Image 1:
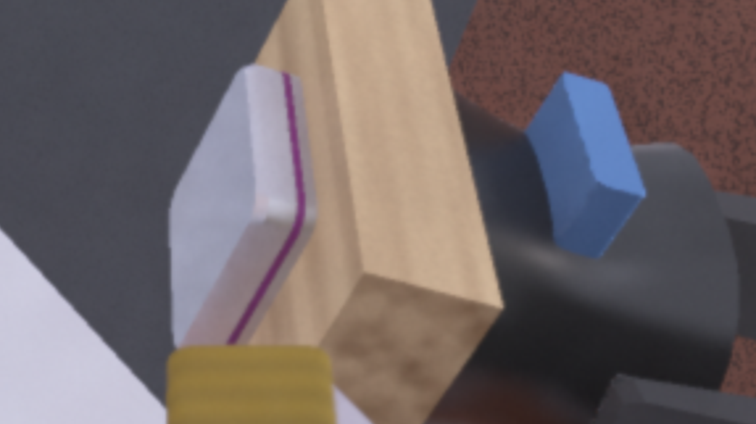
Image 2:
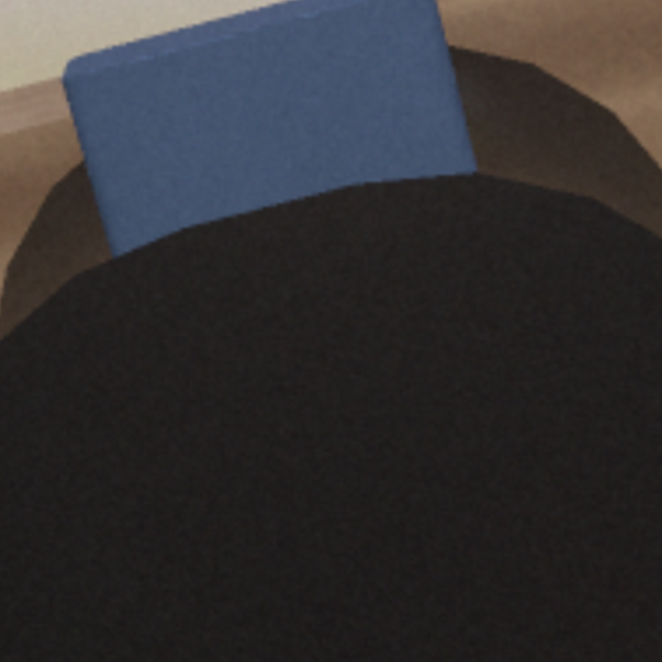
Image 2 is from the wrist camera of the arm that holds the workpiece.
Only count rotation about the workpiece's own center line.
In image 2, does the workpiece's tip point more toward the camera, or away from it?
away
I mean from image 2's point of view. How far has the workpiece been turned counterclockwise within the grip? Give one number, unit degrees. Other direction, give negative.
13
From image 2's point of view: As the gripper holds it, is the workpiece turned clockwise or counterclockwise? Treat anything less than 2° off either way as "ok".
counterclockwise
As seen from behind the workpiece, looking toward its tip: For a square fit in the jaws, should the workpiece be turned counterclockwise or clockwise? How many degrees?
13° clockwise
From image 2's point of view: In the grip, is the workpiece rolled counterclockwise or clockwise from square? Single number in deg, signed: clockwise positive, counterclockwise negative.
-13
